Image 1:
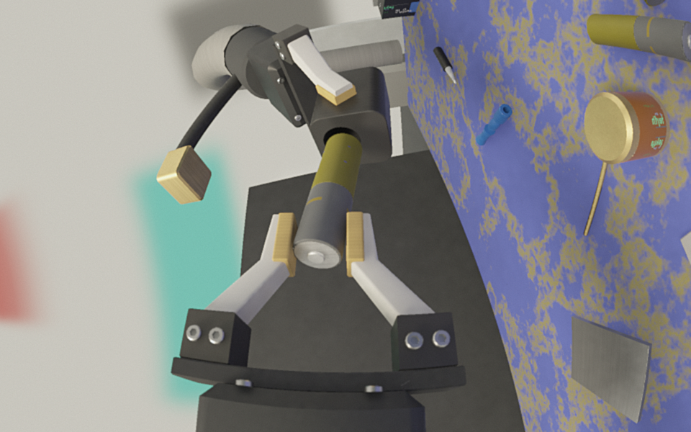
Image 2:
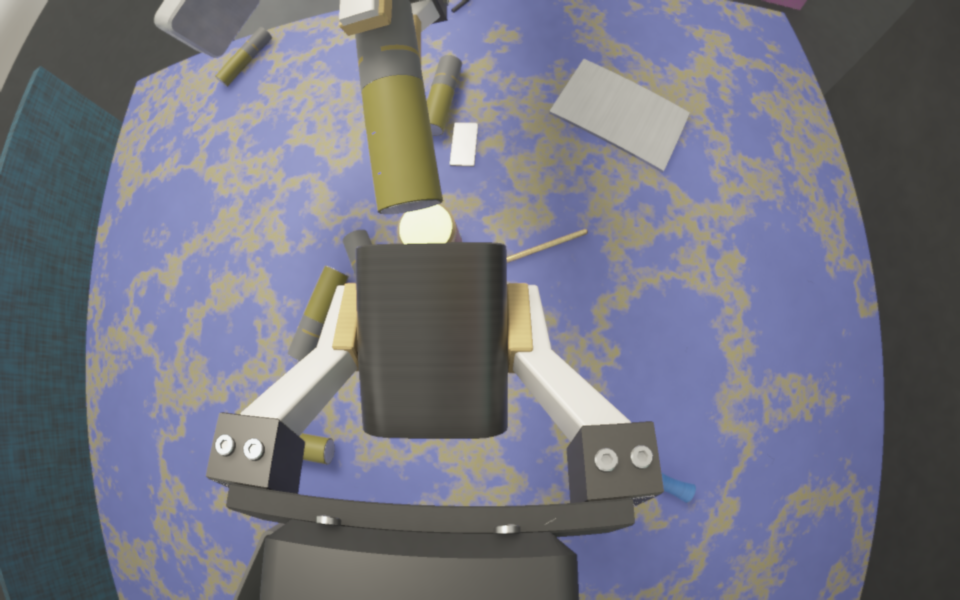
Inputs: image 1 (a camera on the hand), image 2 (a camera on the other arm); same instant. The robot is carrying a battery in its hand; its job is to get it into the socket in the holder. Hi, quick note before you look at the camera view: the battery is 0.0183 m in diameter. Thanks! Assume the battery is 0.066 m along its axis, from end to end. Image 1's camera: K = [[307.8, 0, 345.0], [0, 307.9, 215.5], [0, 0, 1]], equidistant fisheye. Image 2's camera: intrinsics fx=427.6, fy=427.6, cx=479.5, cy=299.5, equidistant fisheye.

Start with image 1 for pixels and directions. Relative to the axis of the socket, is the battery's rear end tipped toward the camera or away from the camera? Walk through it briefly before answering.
If it were straight, the battery would be seen about 44° from end-on
It's seen about 37° from end-on
Its rear end leans 44 - 37 = 7° toward the camera, so its leading end points away from the camera
=> toward

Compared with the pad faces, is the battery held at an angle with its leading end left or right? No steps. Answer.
right

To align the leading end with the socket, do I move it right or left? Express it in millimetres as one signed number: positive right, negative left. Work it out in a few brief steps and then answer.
Leading end at x=344, y=148, socket at x=341, y=141
Gap along the axis ≈ 11.5 mm
Pushed straight in, it lands at x=345, y=133
Its miss has a component of 3.0 px right
Scale that way ≈ 1.88 px/mm
Offset = 3.0 / 1.88 = 1.6 mm
=> -1.6

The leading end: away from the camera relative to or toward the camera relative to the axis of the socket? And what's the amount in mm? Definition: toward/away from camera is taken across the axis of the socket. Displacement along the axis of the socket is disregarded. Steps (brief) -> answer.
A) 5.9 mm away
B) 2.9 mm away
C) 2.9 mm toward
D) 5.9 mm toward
Image 1: leading end at x=344, y=148, socket at x=341, y=141
Image 2: leading end at x=410, y=207, socket at x=427, y=248
Let g be the gap along the axis, d the offset away from image 1's camera, and s the offset to the right in image 1
s ≈ 1.6 mm
In image 1 it looks 3.5 mm out along the axis: 0.68 g + 0.73 d - 0.01 s = 3.5
In image 2 it looks 11.1 mm out along the axis: 1.0 g + 0.04 d - 0.08 s = 11.1
Solving: g = 11.5 mm, d = -5.9 mm
=> D

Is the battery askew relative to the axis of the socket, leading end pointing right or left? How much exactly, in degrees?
right, 6 degrees

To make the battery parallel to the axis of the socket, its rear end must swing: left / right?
right

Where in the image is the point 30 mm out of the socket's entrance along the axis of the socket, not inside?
x=337, y=183

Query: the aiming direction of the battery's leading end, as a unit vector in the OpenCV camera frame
[0.15, -0.74, 0.66]

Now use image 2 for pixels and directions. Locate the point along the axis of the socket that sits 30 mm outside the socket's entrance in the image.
x=427, y=139

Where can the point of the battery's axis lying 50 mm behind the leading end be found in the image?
x=387, y=49

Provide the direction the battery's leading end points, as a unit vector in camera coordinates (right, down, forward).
[0.17, 0.98, 0.09]

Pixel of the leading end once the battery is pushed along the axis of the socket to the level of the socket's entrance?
x=410, y=249

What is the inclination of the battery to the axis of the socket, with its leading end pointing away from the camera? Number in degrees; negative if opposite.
2
